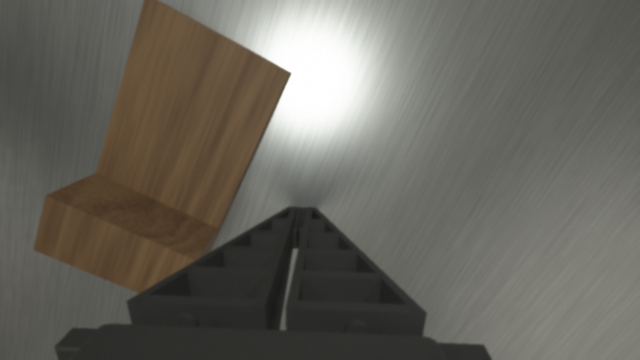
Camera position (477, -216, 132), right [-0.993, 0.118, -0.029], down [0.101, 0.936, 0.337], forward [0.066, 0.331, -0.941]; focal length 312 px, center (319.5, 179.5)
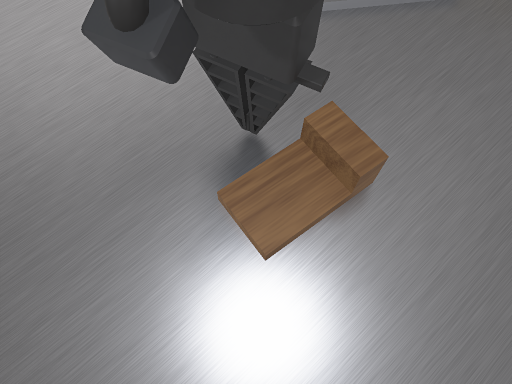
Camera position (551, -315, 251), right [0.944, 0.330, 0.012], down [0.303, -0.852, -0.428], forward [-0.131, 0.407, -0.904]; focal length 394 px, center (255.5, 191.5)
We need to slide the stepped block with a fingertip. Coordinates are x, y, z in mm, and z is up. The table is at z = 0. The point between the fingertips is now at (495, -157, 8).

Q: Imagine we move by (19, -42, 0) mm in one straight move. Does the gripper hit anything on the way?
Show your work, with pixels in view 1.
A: Path of the gripper's tip: (302, 216) to (240, 124)
Height above the table: 8 mm to 8 mm
After 26 mm, a finger hits the stepped block at (249, 158).
Answer: Yes.

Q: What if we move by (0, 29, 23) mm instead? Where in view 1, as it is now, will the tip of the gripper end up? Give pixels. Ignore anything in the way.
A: (307, 306)

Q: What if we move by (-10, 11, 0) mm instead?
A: (328, 236)

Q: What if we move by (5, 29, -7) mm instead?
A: (301, 263)

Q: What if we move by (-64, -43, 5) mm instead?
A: (458, 101)
